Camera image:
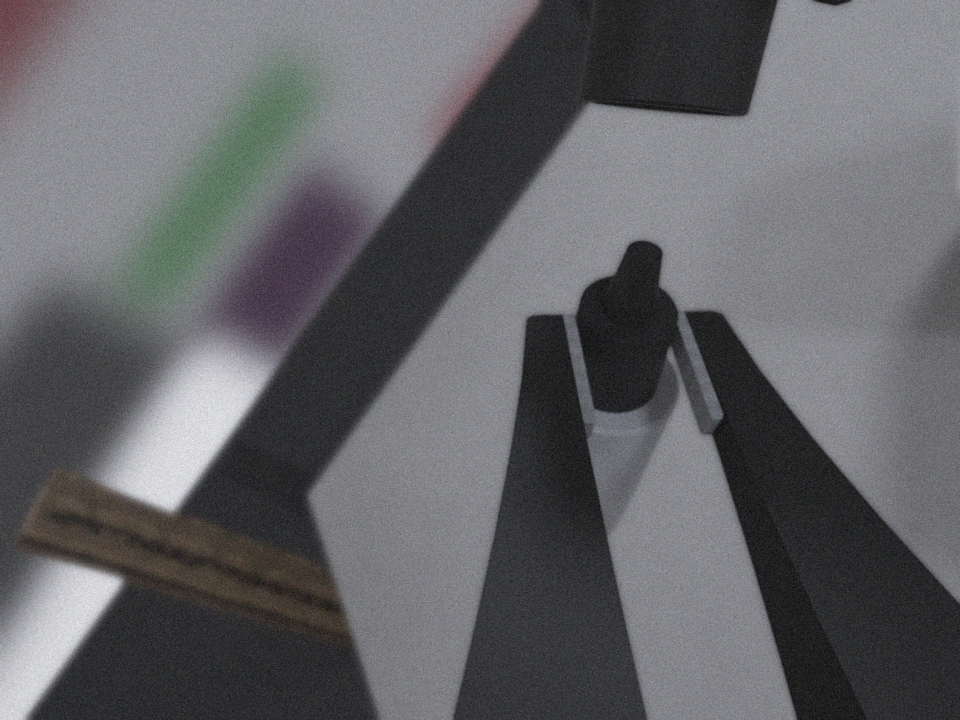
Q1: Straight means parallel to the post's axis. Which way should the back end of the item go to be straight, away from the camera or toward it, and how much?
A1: Toward the camera, 28 degrees.

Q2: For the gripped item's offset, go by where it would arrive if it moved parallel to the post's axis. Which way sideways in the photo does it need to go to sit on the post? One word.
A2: right

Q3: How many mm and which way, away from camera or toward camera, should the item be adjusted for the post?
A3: 8 mm toward the camera.

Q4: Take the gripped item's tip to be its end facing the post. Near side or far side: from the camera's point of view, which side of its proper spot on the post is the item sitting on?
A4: Far side

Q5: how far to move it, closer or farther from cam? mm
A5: closer, 8 mm
